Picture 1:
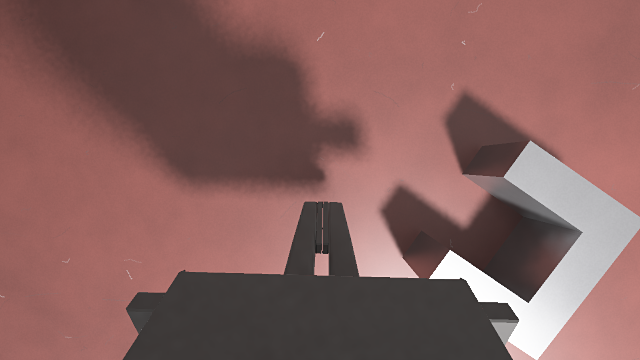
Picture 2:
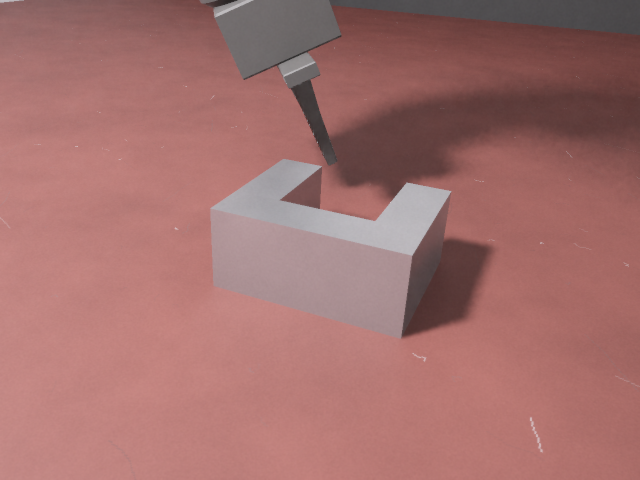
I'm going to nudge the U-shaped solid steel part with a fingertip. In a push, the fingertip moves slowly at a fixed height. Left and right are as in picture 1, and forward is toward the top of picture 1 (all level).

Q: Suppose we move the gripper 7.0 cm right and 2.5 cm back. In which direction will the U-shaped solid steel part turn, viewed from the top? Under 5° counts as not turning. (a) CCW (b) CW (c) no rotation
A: a

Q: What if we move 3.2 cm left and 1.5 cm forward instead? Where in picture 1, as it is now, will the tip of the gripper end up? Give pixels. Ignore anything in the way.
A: (256, 174)

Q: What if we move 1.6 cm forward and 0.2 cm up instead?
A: (323, 173)
